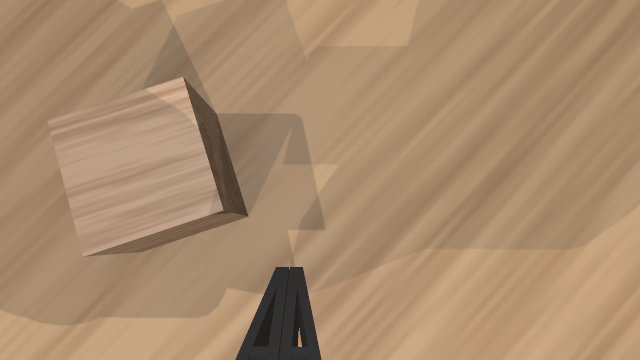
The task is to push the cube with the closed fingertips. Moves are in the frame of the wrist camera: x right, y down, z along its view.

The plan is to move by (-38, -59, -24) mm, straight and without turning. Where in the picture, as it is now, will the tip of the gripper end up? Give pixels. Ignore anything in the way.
(110, 40)

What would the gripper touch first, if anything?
The cube
